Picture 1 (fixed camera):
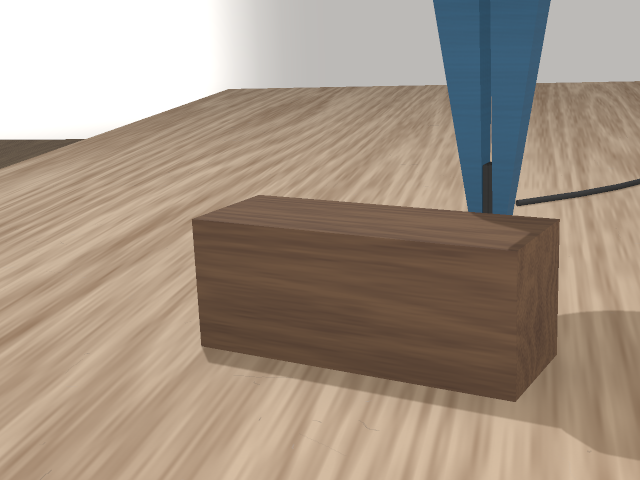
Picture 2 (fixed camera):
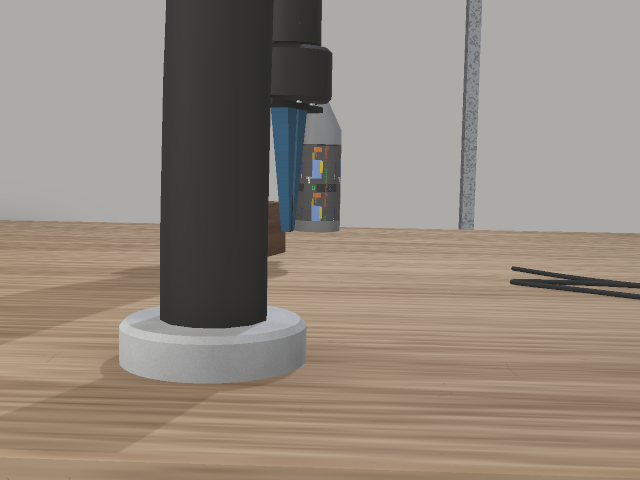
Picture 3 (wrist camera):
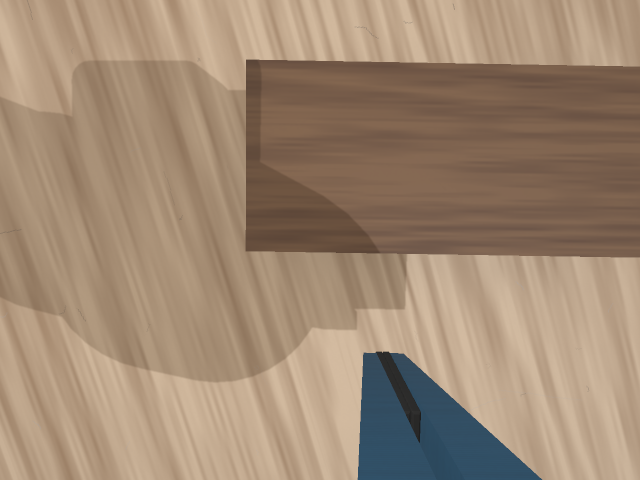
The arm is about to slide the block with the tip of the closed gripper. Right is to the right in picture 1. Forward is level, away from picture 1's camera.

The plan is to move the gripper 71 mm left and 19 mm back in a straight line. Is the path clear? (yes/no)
no
